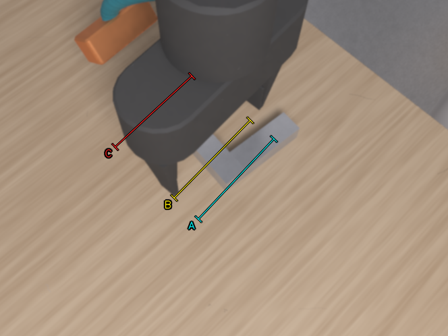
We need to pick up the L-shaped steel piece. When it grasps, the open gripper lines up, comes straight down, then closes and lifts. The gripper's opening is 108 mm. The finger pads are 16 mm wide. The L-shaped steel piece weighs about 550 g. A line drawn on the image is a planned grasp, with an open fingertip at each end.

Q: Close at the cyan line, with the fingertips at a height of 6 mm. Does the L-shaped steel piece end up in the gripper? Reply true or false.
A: false
